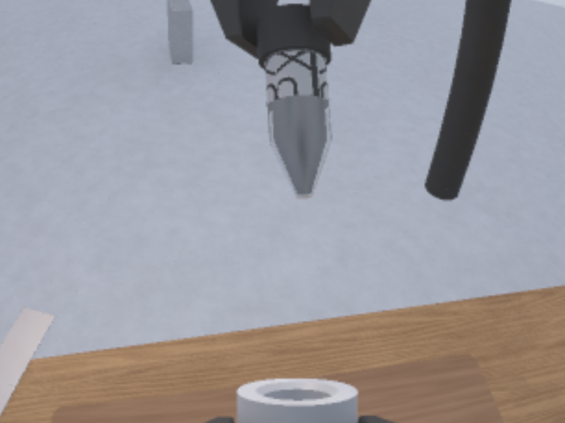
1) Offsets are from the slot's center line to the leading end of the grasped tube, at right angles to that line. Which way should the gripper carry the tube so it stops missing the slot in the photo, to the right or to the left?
It should carry it to the left.
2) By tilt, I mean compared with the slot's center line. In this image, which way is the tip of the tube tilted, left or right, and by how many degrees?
Right, 3.0 degrees
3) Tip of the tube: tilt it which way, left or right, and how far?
3.0° to the left
